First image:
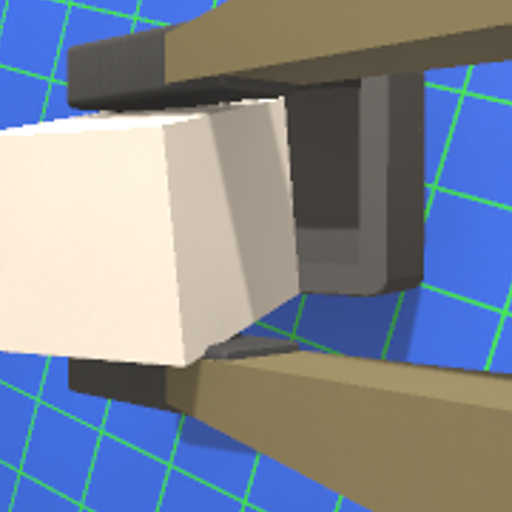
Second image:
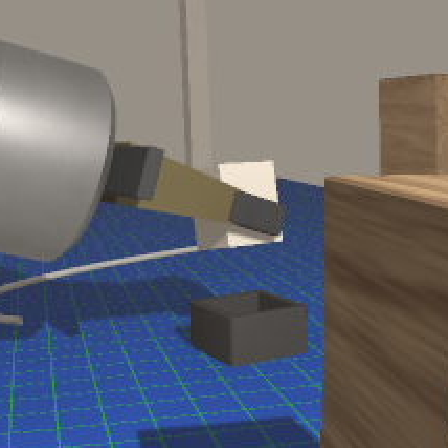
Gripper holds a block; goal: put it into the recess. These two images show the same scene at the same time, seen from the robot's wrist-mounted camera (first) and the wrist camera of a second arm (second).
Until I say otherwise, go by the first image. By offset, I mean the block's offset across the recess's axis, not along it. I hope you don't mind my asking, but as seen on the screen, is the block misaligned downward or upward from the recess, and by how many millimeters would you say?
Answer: Downward, 4.7 mm

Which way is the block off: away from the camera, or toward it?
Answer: toward

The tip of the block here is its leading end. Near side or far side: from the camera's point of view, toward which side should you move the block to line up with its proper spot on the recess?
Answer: Far side

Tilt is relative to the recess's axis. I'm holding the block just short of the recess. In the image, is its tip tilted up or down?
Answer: Up

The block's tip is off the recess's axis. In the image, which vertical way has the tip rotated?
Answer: Up
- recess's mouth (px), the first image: (267, 172)
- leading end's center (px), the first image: (202, 197)
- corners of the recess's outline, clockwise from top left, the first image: (185, 84), (360, 73), (359, 270), (183, 262)
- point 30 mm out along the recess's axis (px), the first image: (185, 165)
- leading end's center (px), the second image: (239, 245)
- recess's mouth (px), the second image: (247, 303)
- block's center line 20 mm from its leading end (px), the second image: (234, 202)
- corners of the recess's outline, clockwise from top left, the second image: (200, 301), (258, 292), (296, 305), (235, 315)
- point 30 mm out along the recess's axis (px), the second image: (246, 238)
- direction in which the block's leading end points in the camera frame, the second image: [0.12, 0.98, 0.14]
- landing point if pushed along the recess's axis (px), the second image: (240, 301)
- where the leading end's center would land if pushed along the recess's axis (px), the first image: (272, 200)
